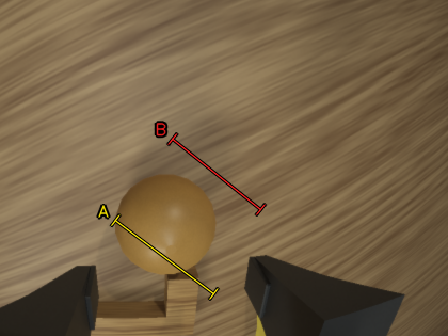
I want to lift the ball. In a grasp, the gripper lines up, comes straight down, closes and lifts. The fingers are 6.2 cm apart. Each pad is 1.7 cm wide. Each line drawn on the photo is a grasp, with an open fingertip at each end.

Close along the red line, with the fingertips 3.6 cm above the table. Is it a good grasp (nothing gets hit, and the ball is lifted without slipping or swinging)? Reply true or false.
false
